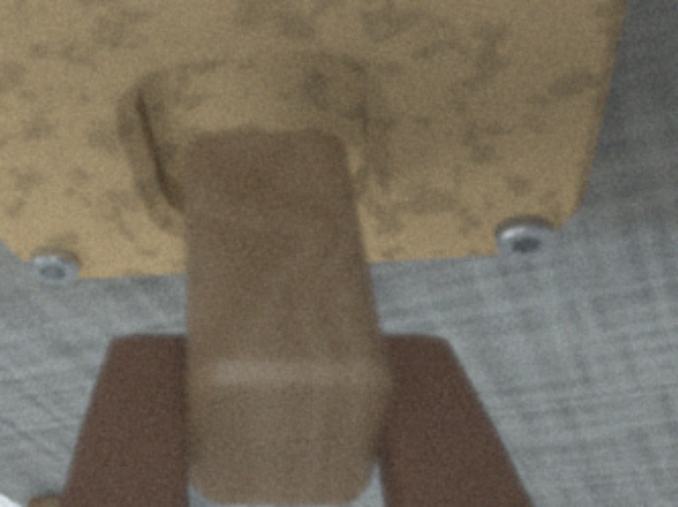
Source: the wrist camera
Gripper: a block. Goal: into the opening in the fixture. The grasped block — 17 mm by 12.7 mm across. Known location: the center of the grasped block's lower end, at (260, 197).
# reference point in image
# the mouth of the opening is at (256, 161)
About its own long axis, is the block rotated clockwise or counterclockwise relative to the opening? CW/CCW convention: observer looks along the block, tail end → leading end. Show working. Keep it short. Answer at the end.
Across its leading end, its midline runs from (195, 197) to (325, 196)
Matched to the opening, that would run from (196, 204) to (325, 189)
So it's rolled about 9° clockwise
Answer: Clockwise
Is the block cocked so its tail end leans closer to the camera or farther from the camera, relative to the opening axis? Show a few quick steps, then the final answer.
Leading end at (260, 197)
20 mm back along its center line: (281, 415)
If it were straight, that would be at (270, 433)
The difference has a component of 15.7 px closer to the camera
At about 6.05 px/mm, that's 15.7 / 6.05 = 2.6 mm
Its tail end leans asin(2.6 / 20) = 7° that way, so its leading end points farther from the camera
Answer: Closer
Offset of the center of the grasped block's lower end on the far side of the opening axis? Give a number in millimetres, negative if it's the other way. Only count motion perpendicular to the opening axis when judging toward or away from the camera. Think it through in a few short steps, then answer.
Leading end at (260, 197), opening at (256, 161)
Gap along the axis ≈ 4.5 mm
Pushed straight in, it lands at (258, 154)
Its miss has a component of 6.9 px closer to the camera
Scale that way ≈ 7.01 px/mm
Offset = 6.9 / 7.01 = 1.0 mm
Answer: -1.0
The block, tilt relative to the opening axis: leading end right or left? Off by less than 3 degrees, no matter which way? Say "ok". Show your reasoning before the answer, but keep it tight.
Leading end at (260, 197)
20 mm back along its center line: (281, 415)
If it were straight, that would be at (270, 433)
The difference has a component of 11.6 px right
At about 14.73 px/mm, that's 11.6 / 14.73 = 0.8 mm
Its tail end leans asin(0.8 / 20) = 2° that way, so its leading end points left
Answer: ok
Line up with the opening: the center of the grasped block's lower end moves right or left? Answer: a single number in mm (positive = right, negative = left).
-0.2
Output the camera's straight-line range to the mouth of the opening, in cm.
8.6 cm
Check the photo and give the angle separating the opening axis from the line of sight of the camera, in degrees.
53 degrees
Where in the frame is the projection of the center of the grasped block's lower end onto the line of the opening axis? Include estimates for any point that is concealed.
(258, 204)
